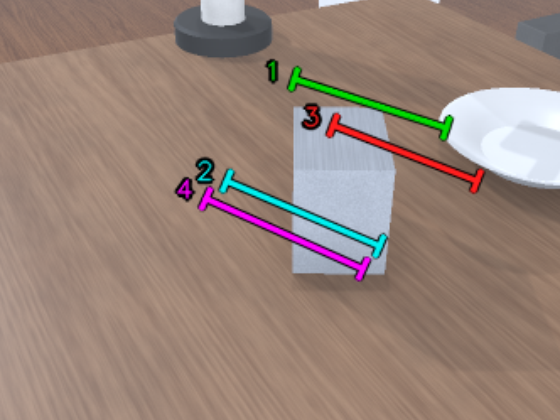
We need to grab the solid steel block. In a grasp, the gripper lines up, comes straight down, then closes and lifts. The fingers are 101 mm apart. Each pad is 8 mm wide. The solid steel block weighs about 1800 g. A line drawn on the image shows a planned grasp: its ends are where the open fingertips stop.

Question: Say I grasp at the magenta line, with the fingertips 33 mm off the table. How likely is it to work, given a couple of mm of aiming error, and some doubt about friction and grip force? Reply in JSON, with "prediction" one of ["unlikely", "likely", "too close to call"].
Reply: {"prediction": "unlikely"}
